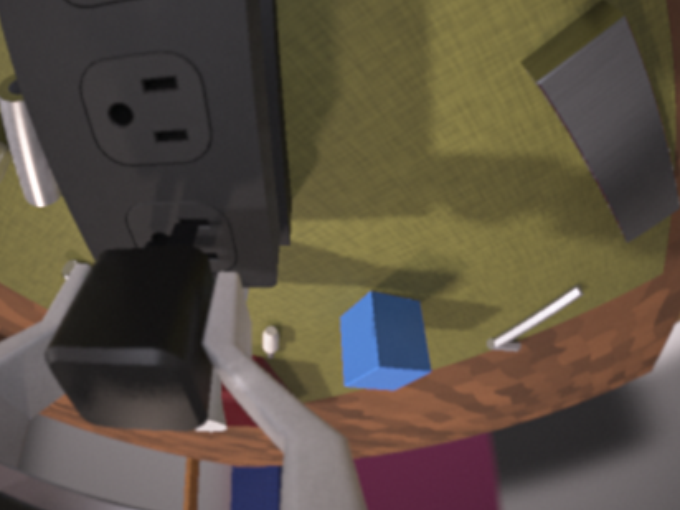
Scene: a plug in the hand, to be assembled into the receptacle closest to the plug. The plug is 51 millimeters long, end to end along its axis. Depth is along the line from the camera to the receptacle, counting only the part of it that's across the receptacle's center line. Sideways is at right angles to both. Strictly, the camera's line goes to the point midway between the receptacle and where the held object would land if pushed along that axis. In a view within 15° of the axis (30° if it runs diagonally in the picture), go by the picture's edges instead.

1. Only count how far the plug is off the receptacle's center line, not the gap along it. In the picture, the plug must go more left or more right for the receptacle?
More right
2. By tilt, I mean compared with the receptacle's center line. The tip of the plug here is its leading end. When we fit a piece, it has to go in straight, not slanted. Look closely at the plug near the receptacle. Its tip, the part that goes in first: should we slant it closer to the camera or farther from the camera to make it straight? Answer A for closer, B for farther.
A
